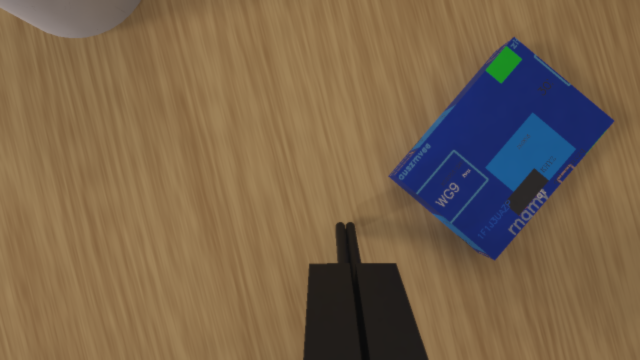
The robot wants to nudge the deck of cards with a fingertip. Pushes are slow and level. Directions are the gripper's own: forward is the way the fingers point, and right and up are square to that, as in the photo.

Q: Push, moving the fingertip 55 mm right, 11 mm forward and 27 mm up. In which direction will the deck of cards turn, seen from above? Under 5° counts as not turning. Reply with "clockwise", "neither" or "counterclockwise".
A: neither

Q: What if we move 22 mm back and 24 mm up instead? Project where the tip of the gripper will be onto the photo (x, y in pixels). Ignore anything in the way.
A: (349, 205)
